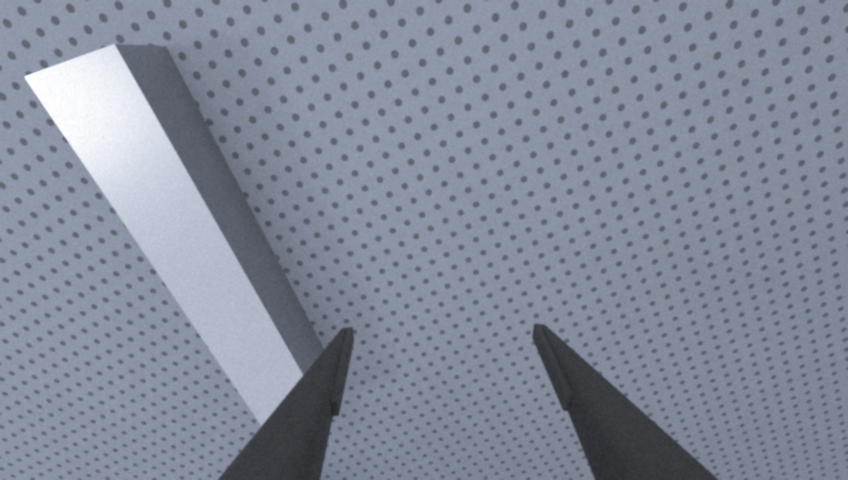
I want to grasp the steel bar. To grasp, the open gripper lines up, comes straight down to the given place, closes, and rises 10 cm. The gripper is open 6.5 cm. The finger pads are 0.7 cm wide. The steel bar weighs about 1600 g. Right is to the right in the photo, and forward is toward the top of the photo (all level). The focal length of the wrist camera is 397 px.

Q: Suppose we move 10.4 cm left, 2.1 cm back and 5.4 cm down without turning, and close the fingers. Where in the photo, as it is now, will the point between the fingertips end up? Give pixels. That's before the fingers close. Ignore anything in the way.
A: (228, 302)

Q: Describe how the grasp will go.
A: It swings in the fingers, since they grip too far from its center of mass.

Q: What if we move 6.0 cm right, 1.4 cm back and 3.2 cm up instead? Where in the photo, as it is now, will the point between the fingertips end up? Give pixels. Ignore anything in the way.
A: (644, 429)

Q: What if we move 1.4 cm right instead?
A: (482, 331)

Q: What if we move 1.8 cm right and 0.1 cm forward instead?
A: (492, 329)

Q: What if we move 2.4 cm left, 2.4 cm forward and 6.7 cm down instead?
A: (386, 206)
